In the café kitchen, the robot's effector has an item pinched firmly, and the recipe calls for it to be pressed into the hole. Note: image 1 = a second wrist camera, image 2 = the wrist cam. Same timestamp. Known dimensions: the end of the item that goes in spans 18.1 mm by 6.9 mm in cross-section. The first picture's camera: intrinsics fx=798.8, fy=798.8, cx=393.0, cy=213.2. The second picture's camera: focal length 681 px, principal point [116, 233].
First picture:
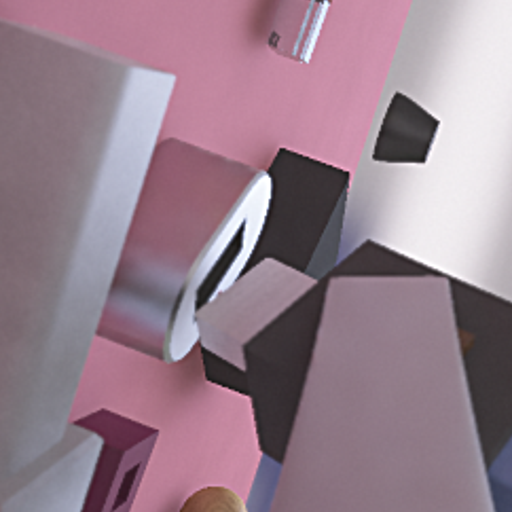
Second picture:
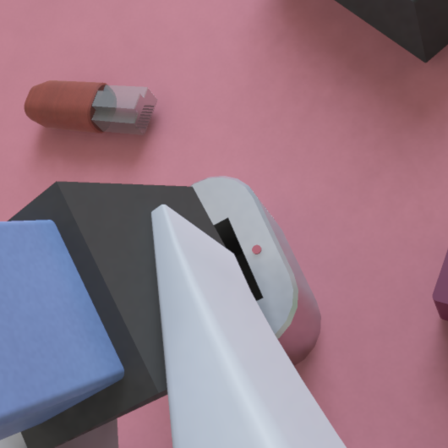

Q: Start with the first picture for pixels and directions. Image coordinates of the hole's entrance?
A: [221, 268]

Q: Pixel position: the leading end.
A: [234, 298]

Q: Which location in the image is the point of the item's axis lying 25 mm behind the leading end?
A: [347, 359]

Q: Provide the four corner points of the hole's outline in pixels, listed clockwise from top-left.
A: [247, 214], [242, 249], [193, 325], [195, 290]

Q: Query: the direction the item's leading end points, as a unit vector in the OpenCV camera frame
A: [-0.82, -0.34, 0.47]

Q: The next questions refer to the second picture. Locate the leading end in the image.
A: [224, 281]

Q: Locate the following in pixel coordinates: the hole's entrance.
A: [225, 266]

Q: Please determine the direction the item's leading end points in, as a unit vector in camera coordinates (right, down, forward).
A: [0.56, -0.04, 0.83]

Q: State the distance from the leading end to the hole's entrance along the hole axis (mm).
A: 5

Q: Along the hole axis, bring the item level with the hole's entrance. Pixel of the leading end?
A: [233, 289]

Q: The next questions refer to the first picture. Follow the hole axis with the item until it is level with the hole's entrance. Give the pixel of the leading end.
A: [206, 288]

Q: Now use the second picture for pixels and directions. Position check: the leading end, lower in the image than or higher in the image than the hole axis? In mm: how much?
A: 6 mm lower

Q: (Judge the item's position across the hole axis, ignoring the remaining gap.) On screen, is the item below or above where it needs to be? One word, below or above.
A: below

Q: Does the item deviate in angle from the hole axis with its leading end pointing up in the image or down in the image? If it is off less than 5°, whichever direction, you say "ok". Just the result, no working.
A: up

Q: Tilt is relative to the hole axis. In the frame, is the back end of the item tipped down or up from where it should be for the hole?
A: down

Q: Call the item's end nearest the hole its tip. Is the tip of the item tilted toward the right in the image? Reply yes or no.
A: yes

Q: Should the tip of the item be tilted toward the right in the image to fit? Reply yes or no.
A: no

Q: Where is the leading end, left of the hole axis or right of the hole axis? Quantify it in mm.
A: 1 mm right

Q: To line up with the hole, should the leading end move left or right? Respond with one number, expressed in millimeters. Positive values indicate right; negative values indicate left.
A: -1
